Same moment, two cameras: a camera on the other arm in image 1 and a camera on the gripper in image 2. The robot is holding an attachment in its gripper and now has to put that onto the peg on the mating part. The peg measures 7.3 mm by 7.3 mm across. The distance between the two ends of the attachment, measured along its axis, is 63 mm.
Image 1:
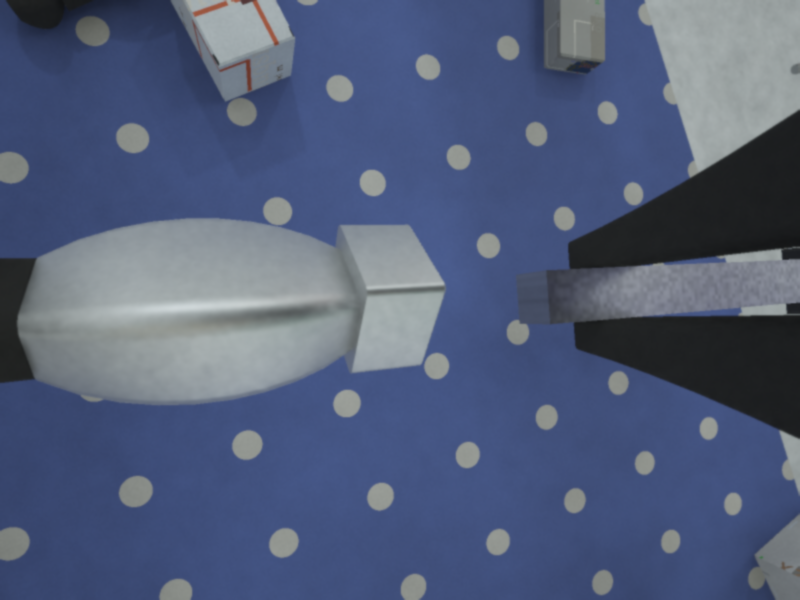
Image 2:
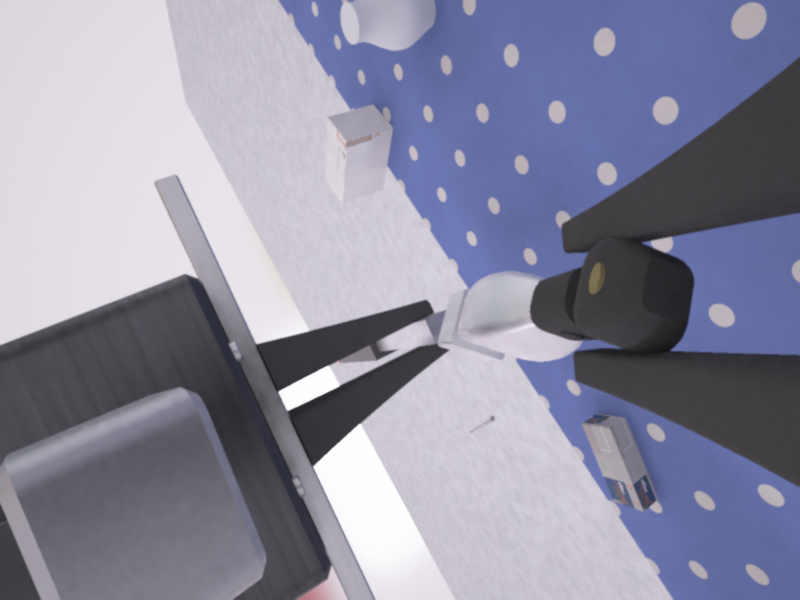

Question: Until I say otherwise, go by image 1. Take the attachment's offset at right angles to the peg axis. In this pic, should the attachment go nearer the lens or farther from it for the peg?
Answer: Farther
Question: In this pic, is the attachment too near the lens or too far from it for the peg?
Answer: Too near
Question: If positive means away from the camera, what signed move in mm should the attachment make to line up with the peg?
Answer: +0.8 mm
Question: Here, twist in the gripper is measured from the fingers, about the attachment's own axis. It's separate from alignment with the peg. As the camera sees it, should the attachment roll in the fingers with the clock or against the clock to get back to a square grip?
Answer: against the clock
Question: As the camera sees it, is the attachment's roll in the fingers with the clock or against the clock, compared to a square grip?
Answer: with the clock
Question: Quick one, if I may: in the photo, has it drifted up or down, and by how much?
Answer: Up, 1.5 mm
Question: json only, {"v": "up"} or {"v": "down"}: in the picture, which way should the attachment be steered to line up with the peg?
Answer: {"v": "down"}
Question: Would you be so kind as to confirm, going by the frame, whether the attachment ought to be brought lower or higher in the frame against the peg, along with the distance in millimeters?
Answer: Lower, 1.5 mm
